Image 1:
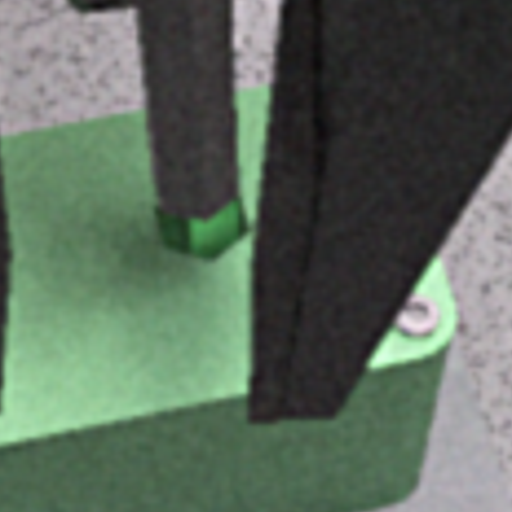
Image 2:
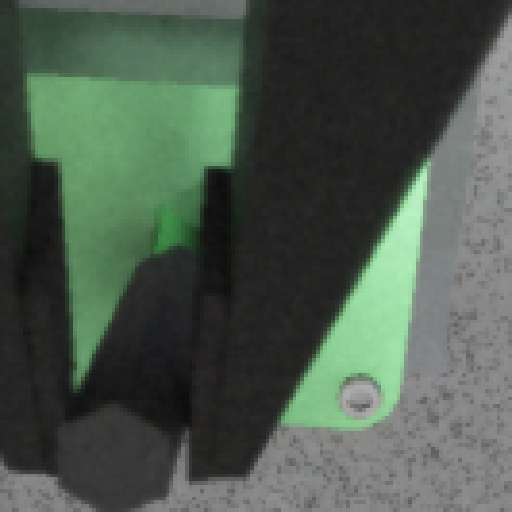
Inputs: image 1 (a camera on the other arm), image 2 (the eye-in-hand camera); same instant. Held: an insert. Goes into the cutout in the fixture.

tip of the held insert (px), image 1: (195, 185)
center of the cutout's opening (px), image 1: (202, 219)
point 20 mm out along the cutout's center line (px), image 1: (201, 133)
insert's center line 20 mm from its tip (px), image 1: (188, 88)
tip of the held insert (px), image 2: (176, 289)
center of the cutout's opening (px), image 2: (197, 234)
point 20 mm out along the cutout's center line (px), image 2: (184, 286)
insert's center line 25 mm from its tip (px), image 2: (151, 359)
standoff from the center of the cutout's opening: 13.2 mm
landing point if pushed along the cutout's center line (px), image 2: (185, 255)
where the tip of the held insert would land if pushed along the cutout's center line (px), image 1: (196, 240)

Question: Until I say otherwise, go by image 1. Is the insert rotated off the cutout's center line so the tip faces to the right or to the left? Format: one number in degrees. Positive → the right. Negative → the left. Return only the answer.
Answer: +2

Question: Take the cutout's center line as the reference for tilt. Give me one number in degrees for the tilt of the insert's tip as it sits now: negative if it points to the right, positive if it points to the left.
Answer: -2°

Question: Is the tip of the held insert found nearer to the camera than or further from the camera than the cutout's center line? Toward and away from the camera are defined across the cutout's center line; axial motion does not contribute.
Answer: nearer

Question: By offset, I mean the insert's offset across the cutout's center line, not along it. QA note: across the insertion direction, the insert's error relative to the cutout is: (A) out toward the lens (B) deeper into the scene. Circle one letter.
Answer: A

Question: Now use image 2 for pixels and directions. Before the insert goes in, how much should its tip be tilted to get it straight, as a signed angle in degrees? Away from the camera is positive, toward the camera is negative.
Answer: -2°

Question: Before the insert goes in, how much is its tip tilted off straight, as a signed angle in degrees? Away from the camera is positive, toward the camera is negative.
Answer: +2°
